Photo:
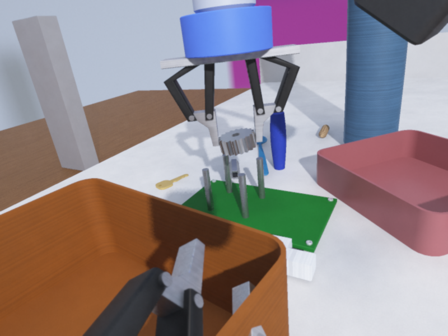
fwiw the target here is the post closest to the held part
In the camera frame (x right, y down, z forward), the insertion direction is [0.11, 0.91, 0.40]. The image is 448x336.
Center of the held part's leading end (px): (239, 148)
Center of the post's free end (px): (241, 174)
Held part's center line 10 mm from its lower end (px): (236, 137)
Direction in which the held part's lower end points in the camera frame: [0.25, 0.89, 0.39]
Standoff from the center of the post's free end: 25.9 mm
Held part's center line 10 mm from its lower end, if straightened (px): (238, 137)
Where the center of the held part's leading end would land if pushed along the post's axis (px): (241, 174)
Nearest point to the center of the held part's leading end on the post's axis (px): (239, 148)

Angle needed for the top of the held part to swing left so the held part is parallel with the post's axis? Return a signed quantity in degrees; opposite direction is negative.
-8.0
